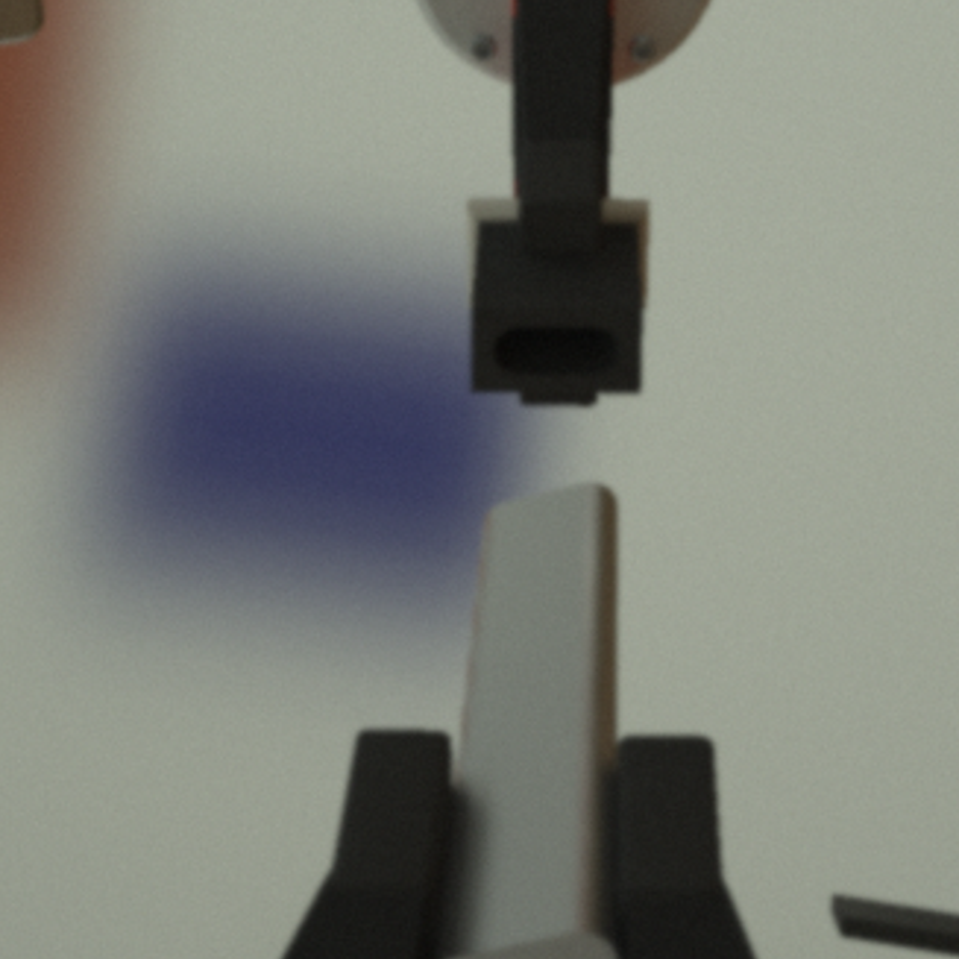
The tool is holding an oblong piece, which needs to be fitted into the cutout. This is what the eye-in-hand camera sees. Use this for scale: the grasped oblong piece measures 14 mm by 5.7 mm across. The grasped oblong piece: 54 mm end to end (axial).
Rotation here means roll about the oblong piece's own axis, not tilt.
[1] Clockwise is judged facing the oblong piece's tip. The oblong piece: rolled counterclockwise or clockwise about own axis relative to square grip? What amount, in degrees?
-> 18 deg clockwise
